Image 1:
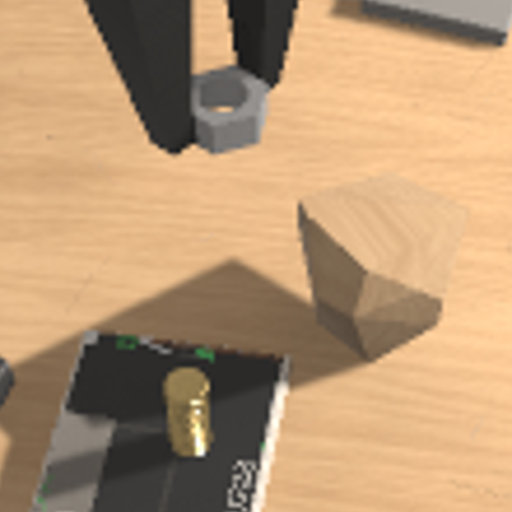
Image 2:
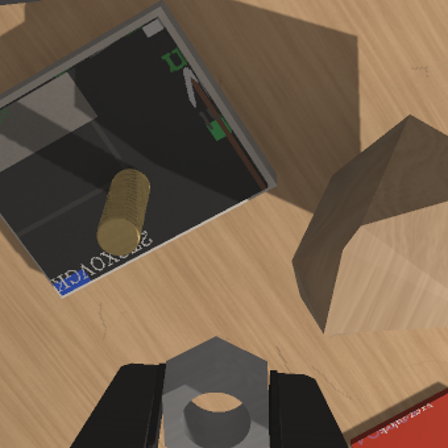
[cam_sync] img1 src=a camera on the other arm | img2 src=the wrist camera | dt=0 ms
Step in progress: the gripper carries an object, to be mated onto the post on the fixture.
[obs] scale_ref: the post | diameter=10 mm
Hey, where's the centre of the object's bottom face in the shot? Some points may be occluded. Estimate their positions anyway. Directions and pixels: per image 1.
(223, 125)
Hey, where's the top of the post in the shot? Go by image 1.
(185, 383)
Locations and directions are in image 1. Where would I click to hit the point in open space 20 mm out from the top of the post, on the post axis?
(180, 331)
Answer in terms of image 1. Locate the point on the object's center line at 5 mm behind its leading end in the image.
(222, 107)
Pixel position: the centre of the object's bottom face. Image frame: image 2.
(217, 384)
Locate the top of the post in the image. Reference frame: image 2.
(117, 237)
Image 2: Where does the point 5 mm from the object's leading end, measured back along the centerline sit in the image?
(216, 405)
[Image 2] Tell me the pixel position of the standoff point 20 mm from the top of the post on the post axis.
(105, 289)
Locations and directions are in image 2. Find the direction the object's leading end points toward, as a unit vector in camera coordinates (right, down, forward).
[0.05, -0.29, 0.96]
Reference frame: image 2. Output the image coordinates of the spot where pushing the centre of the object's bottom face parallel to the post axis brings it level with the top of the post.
(225, 205)
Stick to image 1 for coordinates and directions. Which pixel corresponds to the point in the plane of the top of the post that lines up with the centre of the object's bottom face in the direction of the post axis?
(229, 302)
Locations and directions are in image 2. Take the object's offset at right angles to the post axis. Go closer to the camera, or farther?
Farther.
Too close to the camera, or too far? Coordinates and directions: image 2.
Too close.
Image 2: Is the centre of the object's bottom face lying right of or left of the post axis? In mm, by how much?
22.5 mm right
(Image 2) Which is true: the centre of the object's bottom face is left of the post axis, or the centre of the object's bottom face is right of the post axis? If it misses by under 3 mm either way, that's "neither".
Right
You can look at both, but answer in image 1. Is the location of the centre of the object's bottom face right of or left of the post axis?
Right
